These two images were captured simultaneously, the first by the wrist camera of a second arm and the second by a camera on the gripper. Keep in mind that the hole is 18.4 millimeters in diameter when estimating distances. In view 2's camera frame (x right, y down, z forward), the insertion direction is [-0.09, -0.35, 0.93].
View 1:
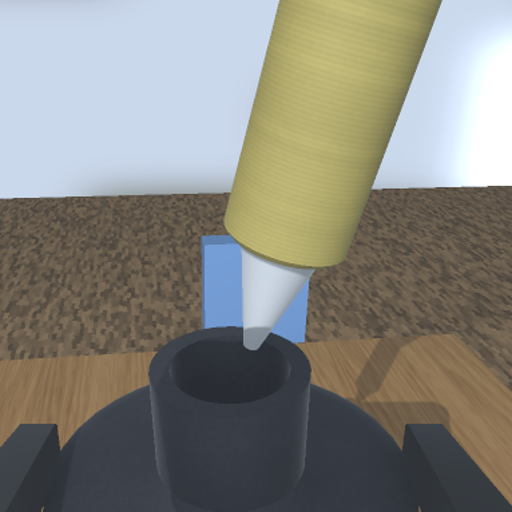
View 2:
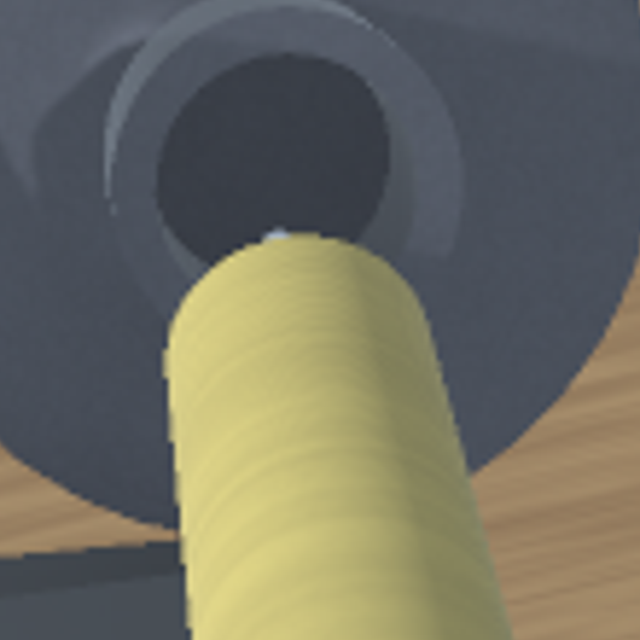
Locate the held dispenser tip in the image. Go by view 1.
(251, 345)

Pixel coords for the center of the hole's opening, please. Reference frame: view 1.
(229, 367)

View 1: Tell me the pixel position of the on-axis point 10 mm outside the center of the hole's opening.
(229, 309)

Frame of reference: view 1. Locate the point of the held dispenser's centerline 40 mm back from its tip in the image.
(340, 58)

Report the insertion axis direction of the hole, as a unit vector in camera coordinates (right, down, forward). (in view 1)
[0.01, 0.87, 0.50]

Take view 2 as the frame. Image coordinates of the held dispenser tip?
(278, 247)

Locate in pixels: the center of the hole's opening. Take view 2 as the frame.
(287, 189)

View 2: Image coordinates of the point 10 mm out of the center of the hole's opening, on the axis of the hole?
(300, 211)

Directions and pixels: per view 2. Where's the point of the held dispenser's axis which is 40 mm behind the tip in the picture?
(330, 531)

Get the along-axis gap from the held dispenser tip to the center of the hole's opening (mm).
5 mm

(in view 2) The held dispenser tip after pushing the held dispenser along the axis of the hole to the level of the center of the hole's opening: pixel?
(272, 236)

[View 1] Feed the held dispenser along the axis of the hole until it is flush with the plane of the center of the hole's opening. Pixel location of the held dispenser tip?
(250, 371)

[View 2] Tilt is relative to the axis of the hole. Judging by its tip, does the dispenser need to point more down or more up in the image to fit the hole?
down

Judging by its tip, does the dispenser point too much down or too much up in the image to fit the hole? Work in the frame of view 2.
up

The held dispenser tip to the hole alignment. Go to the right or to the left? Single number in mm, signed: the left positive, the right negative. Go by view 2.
-1

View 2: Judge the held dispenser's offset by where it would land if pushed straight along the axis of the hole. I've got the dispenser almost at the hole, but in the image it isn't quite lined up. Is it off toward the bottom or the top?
bottom

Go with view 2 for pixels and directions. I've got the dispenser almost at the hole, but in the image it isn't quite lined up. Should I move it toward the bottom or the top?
top
